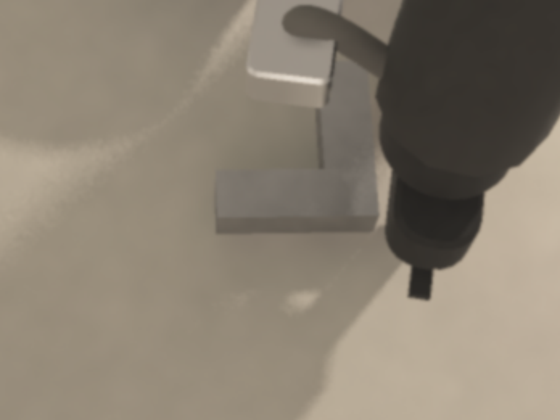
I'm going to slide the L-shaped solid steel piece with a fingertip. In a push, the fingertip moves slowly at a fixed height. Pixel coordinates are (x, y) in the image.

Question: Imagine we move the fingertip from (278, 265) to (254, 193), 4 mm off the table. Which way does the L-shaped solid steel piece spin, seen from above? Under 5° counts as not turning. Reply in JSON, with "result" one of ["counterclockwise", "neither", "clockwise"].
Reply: {"result": "clockwise"}
